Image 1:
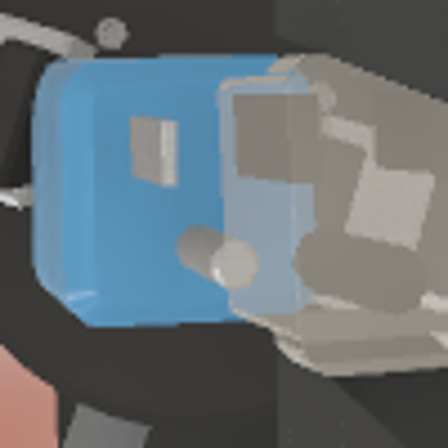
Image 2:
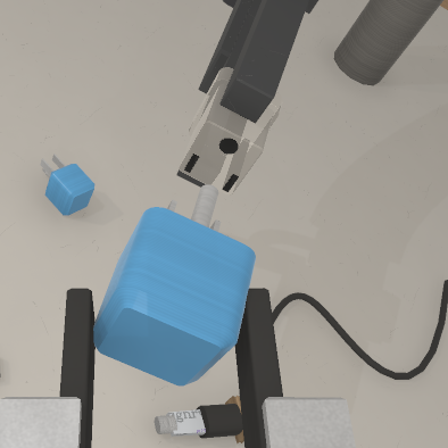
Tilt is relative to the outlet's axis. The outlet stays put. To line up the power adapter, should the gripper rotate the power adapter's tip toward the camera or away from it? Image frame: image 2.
Rotate the tip 1.9° away from the camera.
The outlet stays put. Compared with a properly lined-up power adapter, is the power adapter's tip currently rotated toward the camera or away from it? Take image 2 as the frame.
The tip is rotated 1.9° toward the camera.
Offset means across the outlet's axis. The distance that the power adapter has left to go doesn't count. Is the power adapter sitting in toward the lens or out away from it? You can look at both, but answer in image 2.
in
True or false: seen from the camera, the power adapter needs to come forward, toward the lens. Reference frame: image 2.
False
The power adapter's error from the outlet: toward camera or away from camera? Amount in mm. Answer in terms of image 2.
Toward camera, 2.5 mm.
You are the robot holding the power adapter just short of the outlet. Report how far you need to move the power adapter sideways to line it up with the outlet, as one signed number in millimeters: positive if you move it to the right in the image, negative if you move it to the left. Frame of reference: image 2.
+1.0 mm
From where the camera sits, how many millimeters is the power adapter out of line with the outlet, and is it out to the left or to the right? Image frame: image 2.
1.0 mm, to the left
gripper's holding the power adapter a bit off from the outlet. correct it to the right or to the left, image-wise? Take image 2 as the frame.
to the right
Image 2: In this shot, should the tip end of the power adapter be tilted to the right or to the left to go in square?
It should be tilted to the right.
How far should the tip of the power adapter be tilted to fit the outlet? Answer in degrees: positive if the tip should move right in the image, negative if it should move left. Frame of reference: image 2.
+1.6°
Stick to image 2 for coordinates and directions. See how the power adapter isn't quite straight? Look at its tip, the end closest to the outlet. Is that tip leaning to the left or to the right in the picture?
Left
